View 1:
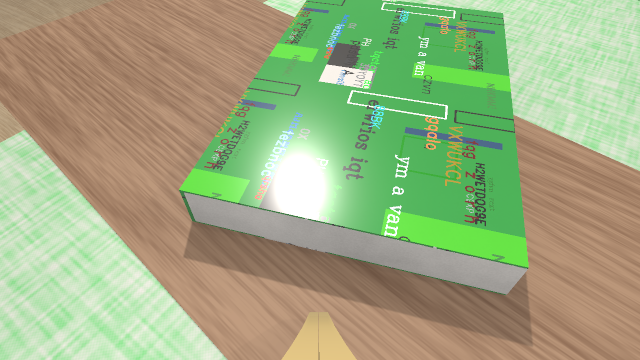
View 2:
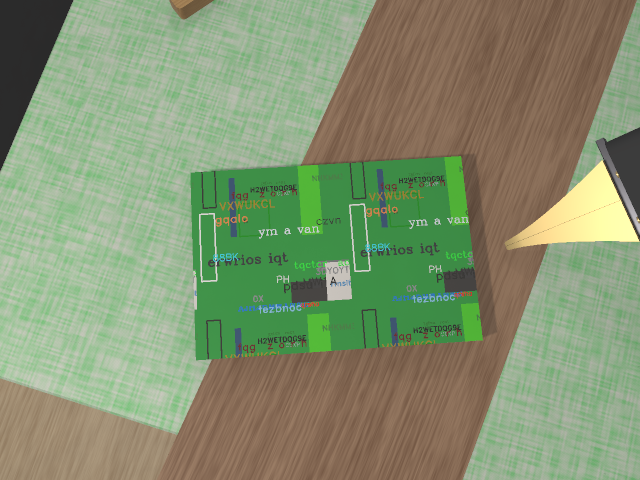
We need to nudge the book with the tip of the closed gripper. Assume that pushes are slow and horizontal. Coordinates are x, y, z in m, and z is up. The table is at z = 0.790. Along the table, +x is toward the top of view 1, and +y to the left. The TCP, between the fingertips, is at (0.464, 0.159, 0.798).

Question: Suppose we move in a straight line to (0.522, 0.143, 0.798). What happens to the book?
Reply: It slides along with almost no turn.

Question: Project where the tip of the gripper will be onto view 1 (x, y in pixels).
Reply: (352, 198)
